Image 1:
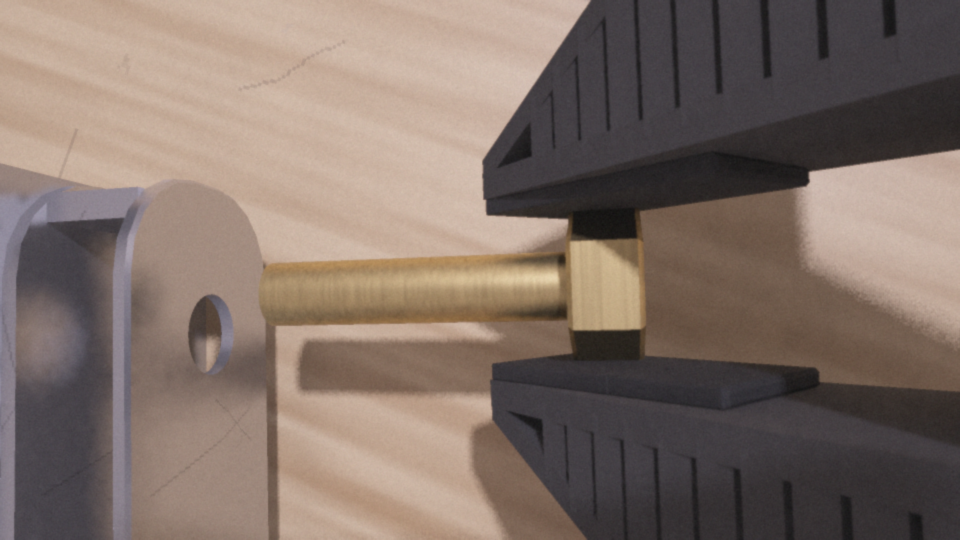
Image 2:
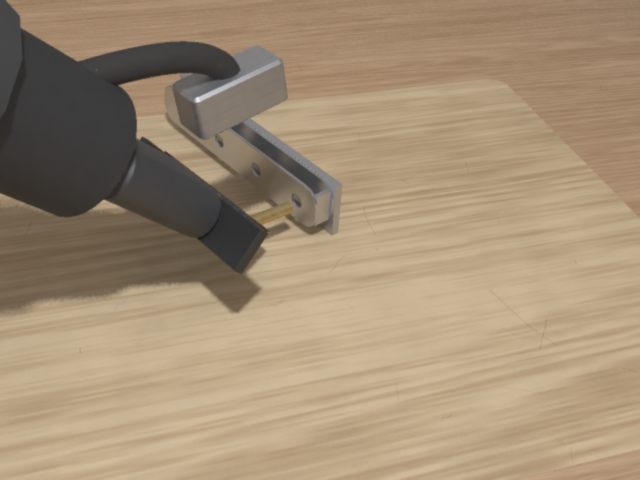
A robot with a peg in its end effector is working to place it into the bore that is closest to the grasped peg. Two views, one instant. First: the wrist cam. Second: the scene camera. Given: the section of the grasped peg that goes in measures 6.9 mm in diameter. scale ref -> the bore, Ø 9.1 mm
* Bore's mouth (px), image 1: [212, 334]
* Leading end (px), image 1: [275, 294]
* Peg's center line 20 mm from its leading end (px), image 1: [453, 289]
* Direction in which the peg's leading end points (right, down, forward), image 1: [-0.98, 0.03, 0.19]
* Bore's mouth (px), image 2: [296, 200]
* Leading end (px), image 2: [289, 207]
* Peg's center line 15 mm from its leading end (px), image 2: [267, 215]
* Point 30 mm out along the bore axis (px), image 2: [253, 219]
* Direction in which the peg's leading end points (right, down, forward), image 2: [0.78, -0.33, 0.54]
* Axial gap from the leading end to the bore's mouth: 8.4 mm
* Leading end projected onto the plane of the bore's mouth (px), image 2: [301, 202]
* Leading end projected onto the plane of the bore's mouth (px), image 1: [204, 297]
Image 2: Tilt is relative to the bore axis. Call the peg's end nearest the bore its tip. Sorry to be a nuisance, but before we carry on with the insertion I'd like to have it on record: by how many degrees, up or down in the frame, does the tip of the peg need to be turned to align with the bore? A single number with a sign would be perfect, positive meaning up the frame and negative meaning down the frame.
+2.1°
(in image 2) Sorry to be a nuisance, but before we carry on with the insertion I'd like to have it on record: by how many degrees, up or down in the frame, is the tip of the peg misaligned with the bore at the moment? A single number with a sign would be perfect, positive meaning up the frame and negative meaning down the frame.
-2.1°
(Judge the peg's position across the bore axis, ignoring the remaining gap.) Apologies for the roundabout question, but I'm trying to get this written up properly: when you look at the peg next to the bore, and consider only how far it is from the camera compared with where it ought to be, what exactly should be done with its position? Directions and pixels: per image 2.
Move it farther from the camera
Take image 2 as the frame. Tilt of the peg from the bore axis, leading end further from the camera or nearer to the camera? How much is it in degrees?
1.0° further
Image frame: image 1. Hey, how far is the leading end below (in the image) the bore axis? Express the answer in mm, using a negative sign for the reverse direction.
-4.1
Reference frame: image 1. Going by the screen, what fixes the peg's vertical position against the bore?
Bring it lower
